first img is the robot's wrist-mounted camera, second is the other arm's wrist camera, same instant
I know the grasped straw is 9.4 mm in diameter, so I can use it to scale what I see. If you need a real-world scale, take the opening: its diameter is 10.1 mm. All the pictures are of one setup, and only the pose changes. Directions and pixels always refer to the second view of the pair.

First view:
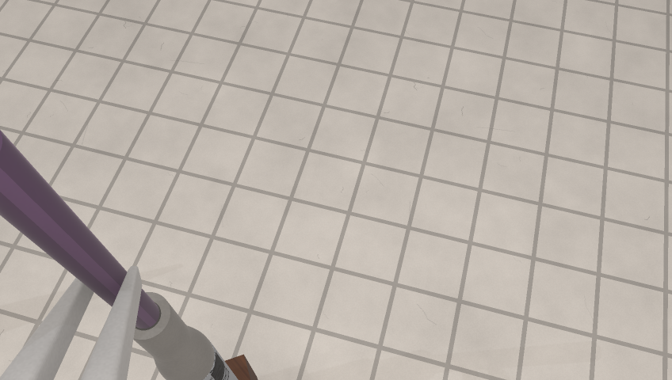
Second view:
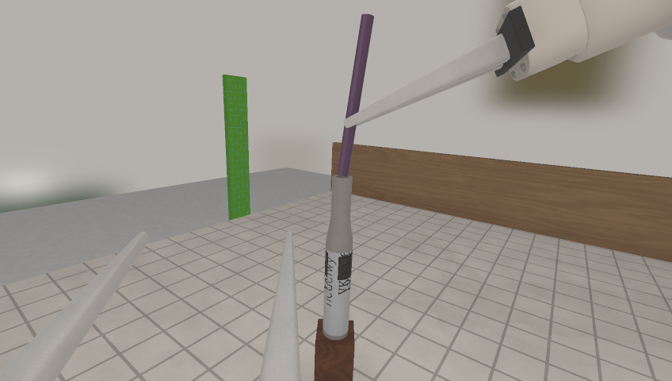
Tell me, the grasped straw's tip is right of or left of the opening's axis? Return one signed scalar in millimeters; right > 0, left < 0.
+0.1
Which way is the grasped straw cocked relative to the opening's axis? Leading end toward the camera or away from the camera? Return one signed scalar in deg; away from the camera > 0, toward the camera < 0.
-2.7
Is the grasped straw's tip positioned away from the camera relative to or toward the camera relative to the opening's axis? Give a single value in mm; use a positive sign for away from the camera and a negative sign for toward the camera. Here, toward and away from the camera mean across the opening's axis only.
+0.1
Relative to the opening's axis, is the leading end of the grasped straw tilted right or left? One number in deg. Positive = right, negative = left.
-6.5

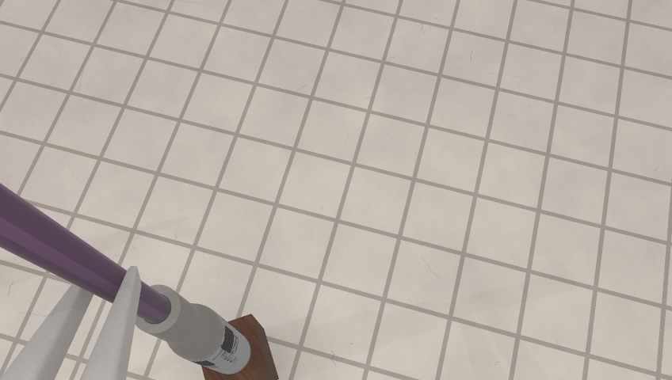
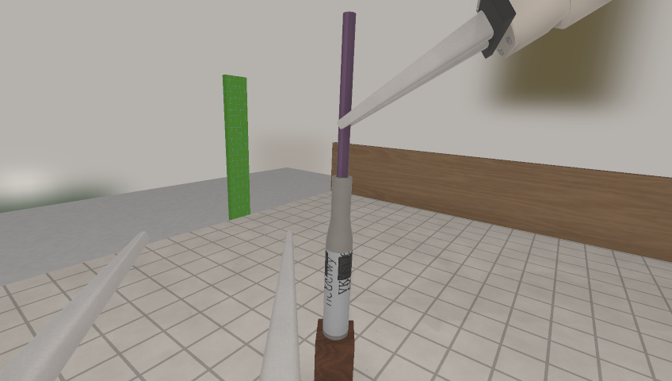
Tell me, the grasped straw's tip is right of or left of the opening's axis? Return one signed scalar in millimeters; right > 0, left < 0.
0.0
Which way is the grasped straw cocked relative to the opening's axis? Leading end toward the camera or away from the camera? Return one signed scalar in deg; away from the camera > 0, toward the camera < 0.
0.0
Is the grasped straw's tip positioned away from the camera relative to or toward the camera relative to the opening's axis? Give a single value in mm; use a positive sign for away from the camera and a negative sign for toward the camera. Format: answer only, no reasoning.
0.0
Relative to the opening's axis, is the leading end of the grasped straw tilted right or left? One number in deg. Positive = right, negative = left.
0.0

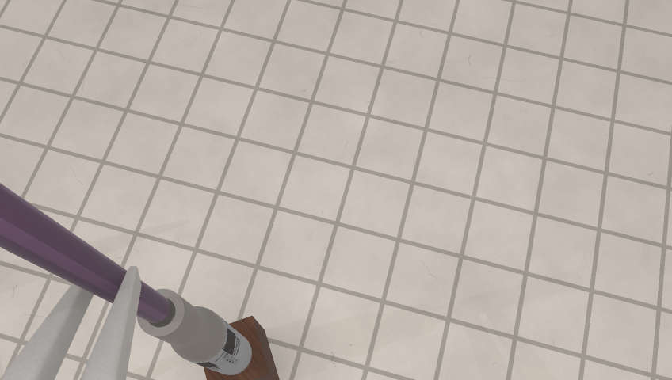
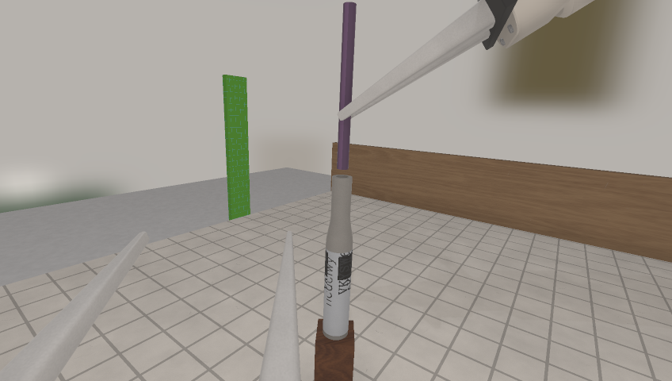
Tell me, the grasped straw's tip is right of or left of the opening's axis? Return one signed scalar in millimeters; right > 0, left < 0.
-0.1
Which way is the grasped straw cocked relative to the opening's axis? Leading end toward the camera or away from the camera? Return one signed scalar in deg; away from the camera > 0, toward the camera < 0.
0.0
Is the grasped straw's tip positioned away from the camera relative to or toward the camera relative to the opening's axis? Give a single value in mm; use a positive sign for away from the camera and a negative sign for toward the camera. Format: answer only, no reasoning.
+0.2
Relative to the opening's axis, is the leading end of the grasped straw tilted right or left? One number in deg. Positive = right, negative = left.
0.0

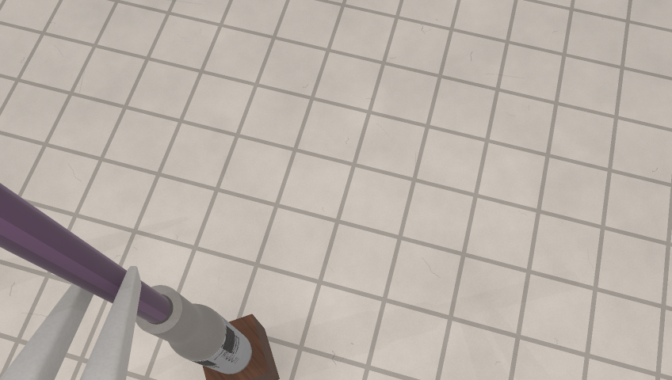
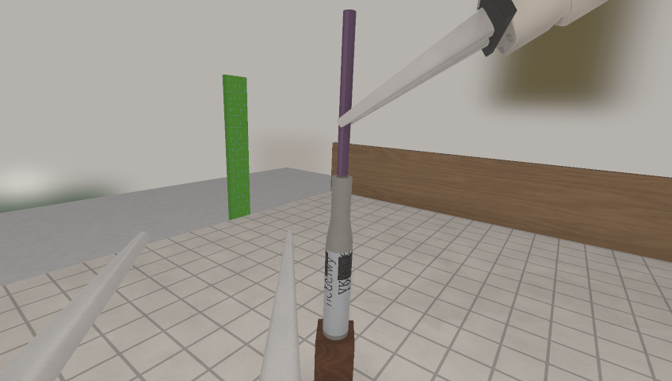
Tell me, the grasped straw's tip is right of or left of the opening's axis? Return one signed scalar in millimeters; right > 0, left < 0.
0.0
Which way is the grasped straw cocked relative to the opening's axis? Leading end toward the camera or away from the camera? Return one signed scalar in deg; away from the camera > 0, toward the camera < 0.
0.0
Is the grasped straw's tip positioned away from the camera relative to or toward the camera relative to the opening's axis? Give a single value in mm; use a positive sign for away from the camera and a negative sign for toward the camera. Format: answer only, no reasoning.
-0.3
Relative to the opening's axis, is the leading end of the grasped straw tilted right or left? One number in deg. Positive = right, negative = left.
0.0

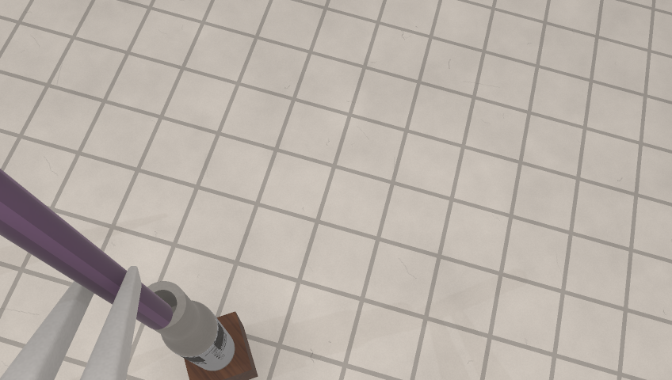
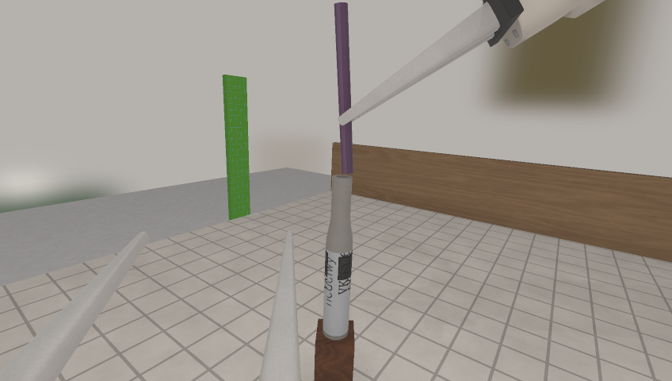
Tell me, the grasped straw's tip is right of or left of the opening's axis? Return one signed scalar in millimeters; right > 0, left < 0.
+4.0
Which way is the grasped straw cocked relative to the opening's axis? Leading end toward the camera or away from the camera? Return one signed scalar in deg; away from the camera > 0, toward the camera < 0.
+4.5
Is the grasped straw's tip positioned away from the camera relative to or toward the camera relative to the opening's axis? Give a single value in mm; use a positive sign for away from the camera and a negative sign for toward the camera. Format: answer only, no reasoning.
-1.2
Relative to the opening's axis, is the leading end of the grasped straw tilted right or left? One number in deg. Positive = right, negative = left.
+4.9

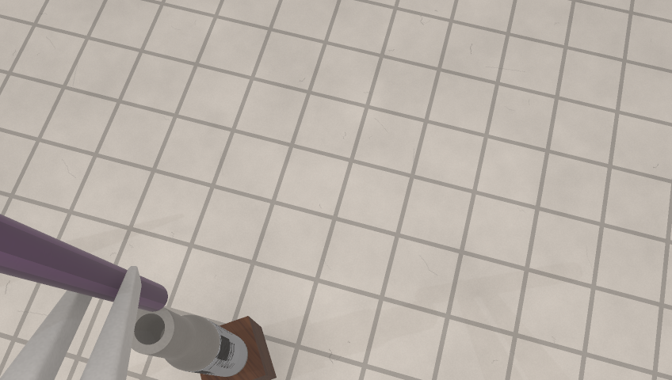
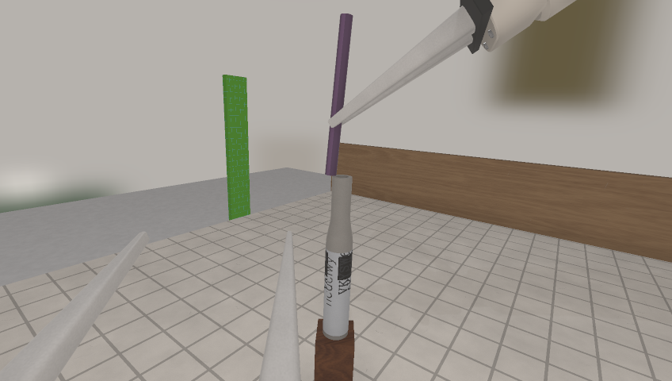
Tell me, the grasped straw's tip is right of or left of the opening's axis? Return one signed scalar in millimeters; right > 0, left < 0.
-9.4
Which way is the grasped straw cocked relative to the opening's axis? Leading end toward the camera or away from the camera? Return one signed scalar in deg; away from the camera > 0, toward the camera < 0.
-0.3
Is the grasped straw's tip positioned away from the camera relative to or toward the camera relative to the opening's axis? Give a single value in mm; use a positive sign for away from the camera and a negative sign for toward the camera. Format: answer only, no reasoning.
+3.9
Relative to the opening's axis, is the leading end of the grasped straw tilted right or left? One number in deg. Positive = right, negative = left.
-3.6
